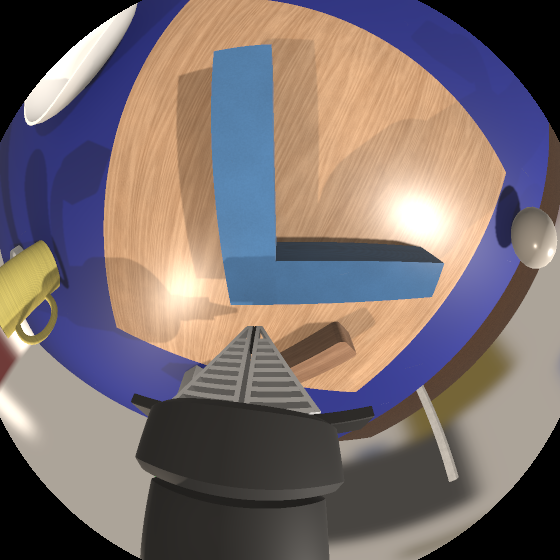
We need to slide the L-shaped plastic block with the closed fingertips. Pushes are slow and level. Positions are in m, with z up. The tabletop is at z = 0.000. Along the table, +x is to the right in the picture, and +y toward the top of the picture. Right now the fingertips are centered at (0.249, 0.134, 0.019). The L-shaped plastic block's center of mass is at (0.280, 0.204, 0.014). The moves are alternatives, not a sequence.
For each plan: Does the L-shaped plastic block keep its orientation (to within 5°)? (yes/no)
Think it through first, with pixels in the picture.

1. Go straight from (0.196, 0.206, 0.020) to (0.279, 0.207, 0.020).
Center of mass: (307, 219)
Path: (154, 226) to (308, 215)
Looking along the push, its line passes 0.003 m left of the center of mass.
That leaves almost no lever to turn it.
Answer: yes

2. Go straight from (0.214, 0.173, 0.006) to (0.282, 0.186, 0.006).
Center of mass: (307, 219)
Path: (199, 268) to (307, 246)
Looking along the push, its line passes 0.018 m right of the center of mass.
Pushing on the right turns it counterclockwise.
Answer: no

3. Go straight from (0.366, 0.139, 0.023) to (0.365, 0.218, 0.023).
Center of mass: (307, 219)
Path: (412, 318) to (445, 214)
Looking along the push, its line passes 0.086 m right of the center of mass.
Pushing on the right turns it counterclockwise.
Answer: no

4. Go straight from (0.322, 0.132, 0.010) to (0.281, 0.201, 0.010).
Center of mass: (307, 219)
Path: (355, 318) to (309, 223)
The line of the push goes through the center of mass.
That leaves almost no lever to turn it.
Answer: yes

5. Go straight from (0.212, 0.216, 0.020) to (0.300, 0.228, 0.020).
Center of mass: (307, 219)
Path: (176, 204) to (351, 176)
Looking along the push, its line passes 0.021 m left of the center of mass.
Pushing on the left turns it clockwise.
Answer: no
